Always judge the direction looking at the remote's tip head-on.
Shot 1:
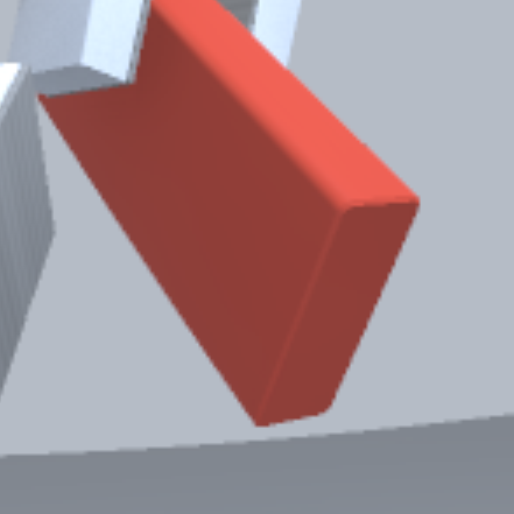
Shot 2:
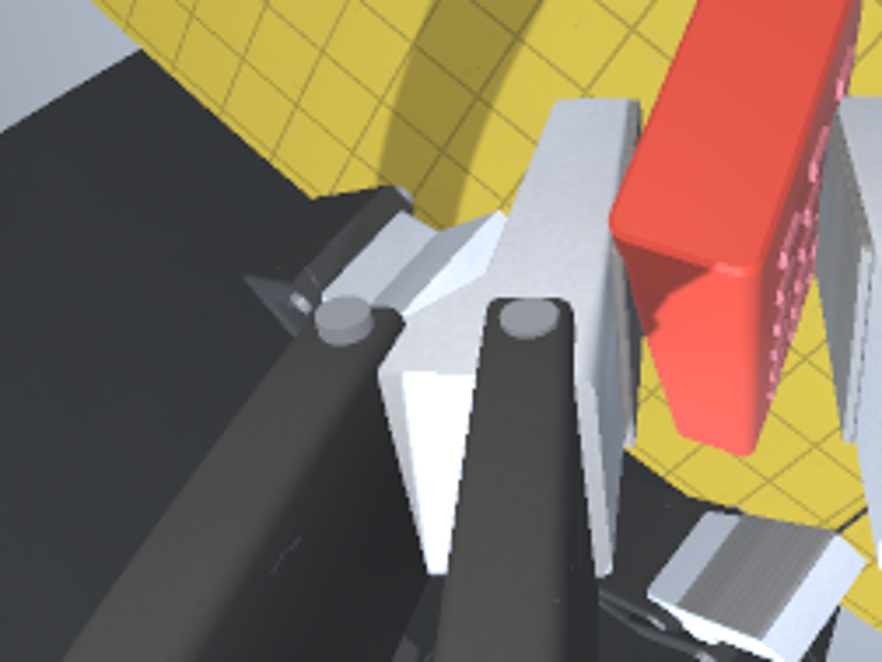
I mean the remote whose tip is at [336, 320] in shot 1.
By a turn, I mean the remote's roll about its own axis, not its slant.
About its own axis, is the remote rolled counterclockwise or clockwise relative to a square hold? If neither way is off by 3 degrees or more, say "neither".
counterclockwise

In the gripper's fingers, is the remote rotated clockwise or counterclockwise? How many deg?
counterclockwise, 19.6 degrees
